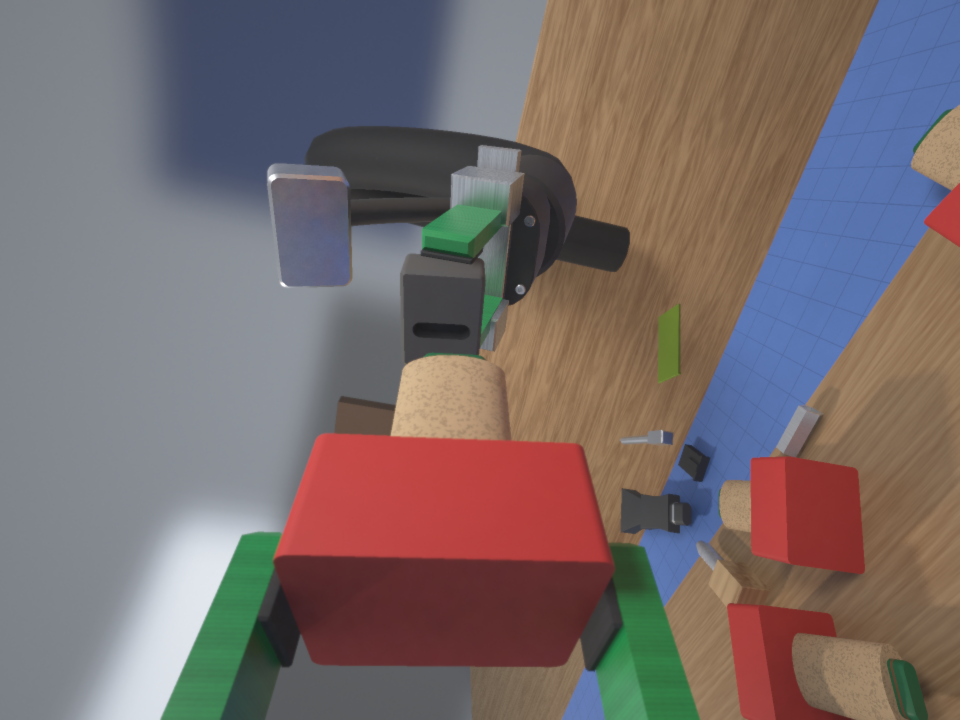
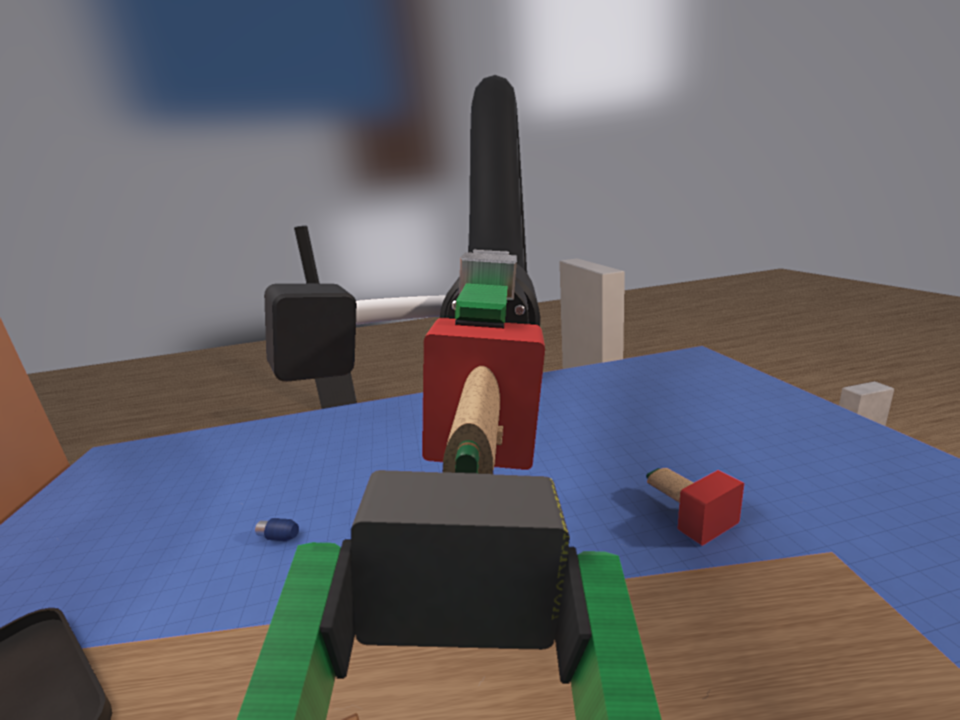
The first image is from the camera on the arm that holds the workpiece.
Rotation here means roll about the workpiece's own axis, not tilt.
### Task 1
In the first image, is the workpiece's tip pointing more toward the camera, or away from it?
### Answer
Away
